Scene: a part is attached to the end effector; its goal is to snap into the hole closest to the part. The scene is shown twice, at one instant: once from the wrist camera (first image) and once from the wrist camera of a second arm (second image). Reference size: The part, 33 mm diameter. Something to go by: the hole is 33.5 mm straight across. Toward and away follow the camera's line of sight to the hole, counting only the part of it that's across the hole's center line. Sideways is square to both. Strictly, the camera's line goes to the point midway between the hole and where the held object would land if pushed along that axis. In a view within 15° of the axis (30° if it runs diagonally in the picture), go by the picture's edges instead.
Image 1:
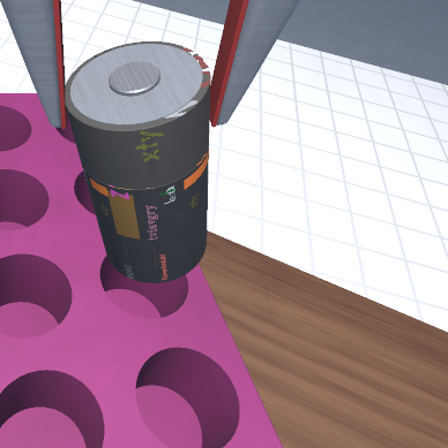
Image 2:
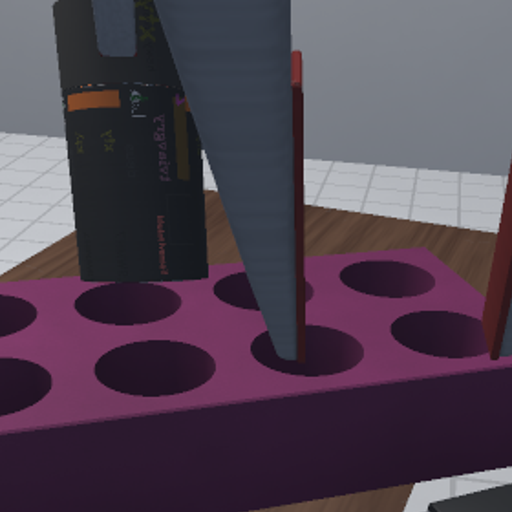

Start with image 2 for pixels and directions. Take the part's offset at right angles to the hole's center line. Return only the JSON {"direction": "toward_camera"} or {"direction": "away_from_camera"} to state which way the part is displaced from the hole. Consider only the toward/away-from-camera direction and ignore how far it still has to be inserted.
{"direction": "away_from_camera"}

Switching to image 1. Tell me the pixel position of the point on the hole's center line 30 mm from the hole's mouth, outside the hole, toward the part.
(167, 226)

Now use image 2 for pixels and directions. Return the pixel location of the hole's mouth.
(155, 366)

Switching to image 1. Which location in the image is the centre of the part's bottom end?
(154, 240)

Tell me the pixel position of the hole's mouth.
(144, 278)

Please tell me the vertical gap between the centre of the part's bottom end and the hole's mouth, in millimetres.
24

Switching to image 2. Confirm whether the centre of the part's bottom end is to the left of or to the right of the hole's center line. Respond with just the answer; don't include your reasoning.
Left

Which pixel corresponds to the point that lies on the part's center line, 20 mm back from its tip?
(139, 197)

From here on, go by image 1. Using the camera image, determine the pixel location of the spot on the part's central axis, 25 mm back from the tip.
(148, 189)

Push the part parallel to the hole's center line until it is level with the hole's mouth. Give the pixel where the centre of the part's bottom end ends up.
(138, 279)

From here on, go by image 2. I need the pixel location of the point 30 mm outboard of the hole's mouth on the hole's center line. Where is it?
(146, 259)

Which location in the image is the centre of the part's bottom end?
(145, 279)

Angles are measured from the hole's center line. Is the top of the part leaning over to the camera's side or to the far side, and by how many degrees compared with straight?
To the far side, 19 degrees.

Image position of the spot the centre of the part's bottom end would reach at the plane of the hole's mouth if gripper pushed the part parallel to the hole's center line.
(152, 362)
